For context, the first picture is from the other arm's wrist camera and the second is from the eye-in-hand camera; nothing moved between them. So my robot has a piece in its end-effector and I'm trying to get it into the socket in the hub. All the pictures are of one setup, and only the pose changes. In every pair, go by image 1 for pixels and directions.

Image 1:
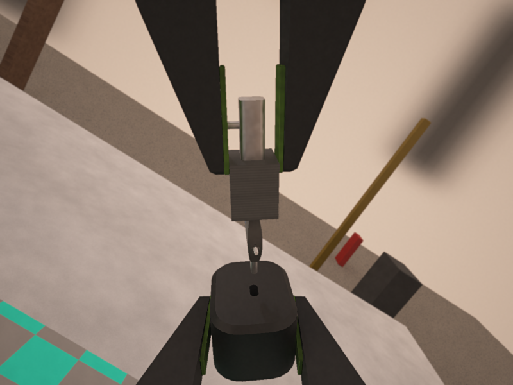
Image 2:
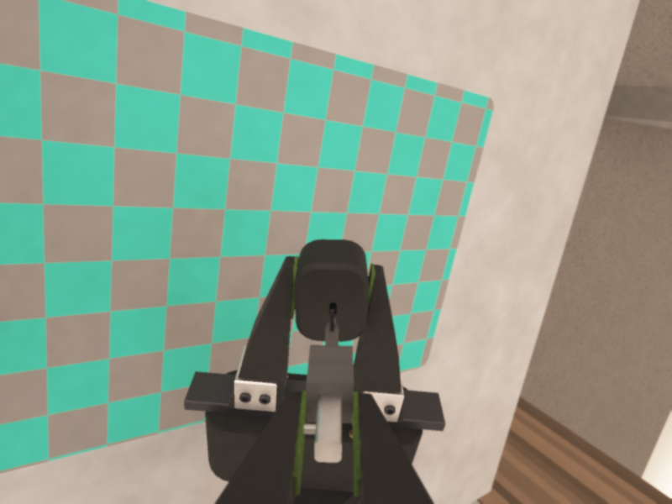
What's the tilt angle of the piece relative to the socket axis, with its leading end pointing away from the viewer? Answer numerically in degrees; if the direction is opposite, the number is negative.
0
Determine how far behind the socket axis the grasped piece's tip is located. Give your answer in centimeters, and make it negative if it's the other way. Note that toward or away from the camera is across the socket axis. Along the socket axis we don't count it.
0.0

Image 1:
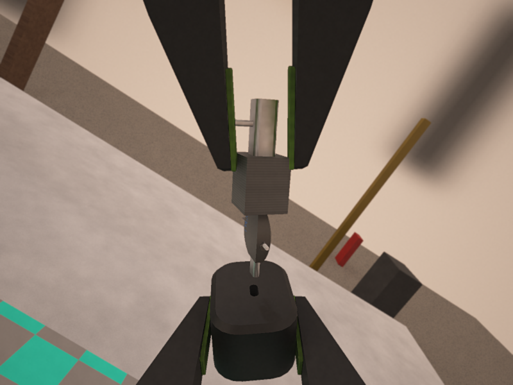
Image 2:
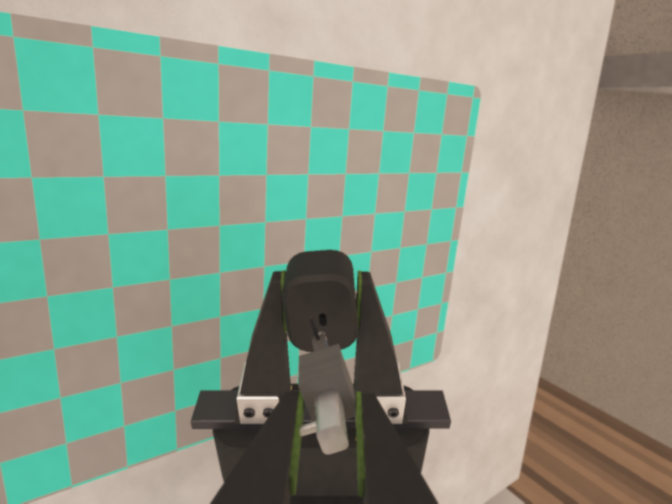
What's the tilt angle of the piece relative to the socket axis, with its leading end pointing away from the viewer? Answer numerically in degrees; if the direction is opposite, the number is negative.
-11
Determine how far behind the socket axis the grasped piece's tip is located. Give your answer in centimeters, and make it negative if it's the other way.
-0.2

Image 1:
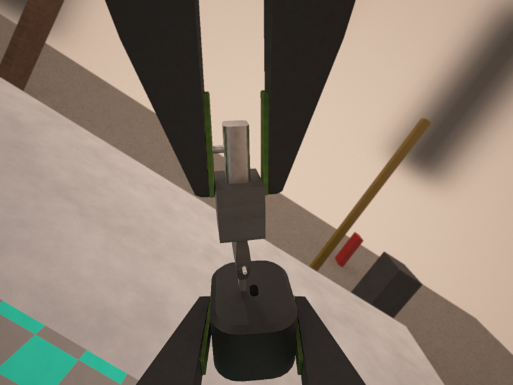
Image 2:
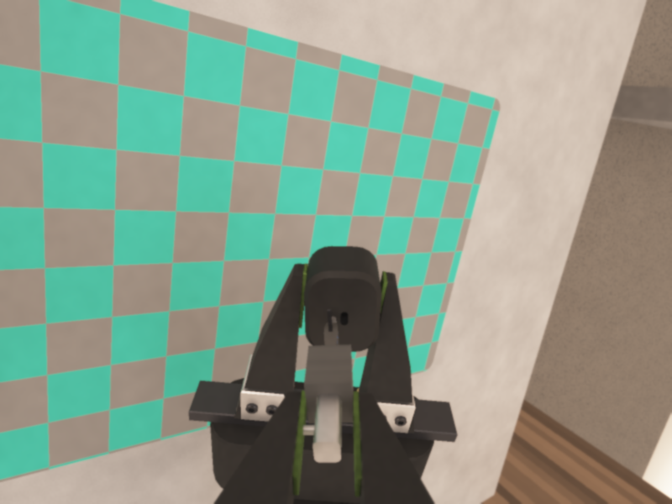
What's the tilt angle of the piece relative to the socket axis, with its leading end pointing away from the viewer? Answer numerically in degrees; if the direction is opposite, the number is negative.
0
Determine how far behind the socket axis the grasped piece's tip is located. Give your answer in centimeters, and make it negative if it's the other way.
0.0

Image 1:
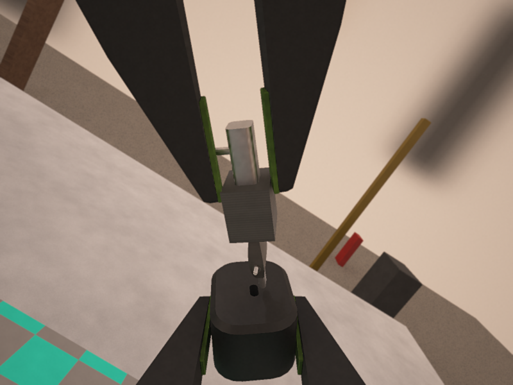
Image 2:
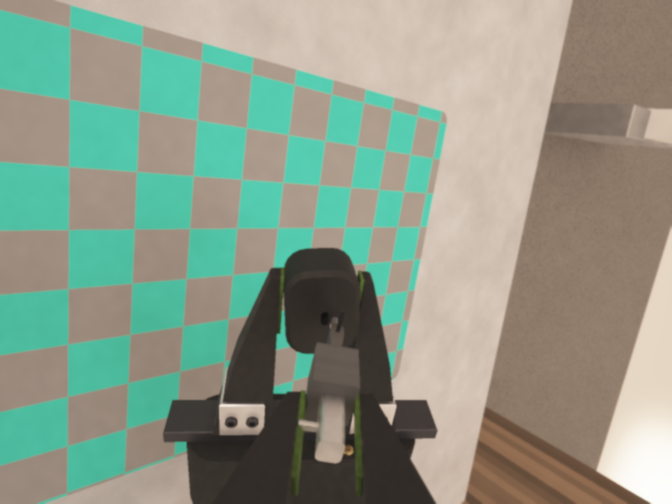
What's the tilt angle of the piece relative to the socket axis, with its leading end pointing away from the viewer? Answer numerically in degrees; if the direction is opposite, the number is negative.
+3
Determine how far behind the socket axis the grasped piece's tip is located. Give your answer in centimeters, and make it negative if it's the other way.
0.0

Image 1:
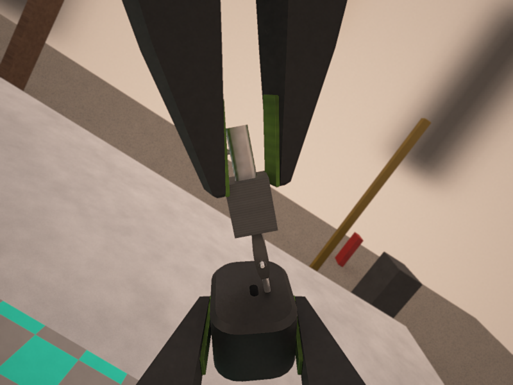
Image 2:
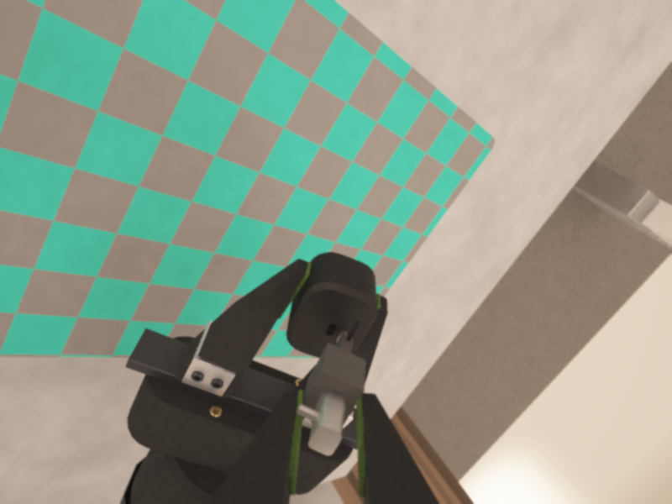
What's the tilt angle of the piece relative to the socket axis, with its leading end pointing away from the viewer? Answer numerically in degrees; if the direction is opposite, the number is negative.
-11
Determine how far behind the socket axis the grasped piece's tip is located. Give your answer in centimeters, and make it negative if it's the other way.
0.0

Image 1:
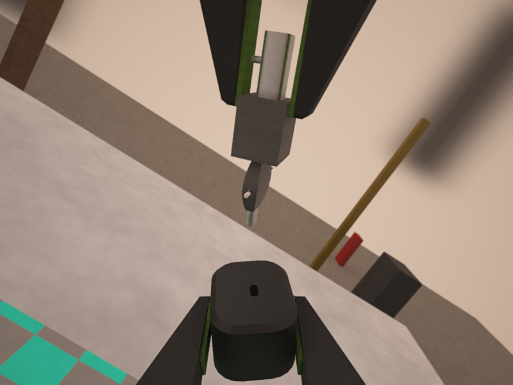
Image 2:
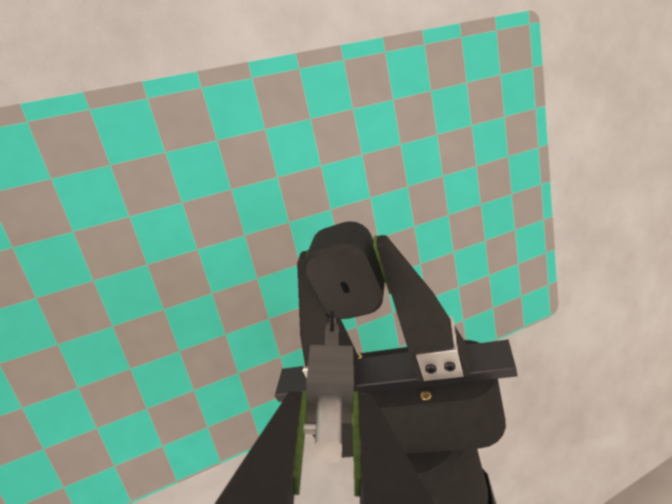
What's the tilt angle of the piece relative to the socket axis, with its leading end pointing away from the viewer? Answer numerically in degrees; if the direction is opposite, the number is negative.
-1
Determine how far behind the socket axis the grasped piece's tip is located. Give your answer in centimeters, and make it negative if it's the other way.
+0.2
